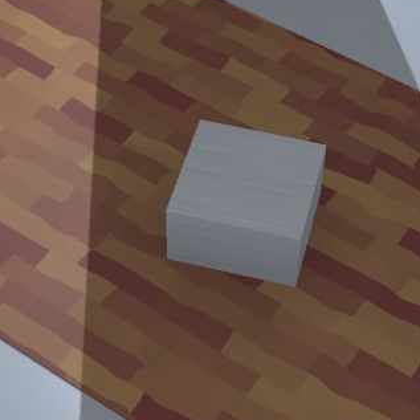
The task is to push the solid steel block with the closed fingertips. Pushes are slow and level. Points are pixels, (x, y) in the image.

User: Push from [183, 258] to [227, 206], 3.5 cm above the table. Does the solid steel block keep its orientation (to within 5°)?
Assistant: Yes.
